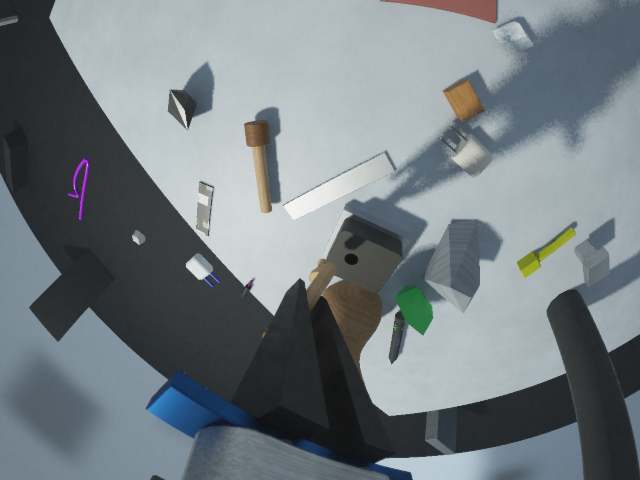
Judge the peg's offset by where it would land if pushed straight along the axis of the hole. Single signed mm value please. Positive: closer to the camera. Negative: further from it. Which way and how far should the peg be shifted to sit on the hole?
-2.3

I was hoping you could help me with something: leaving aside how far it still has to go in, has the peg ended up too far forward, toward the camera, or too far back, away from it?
forward

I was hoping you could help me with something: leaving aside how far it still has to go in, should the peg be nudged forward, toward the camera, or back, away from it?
back

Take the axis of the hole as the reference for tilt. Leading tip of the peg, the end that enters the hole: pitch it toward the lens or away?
Toward the lens

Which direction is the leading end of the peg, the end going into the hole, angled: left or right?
right

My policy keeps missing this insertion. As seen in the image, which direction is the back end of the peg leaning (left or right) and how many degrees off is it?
Left, 10 degrees

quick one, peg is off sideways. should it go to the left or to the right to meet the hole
to the right

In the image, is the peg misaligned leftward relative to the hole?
Yes
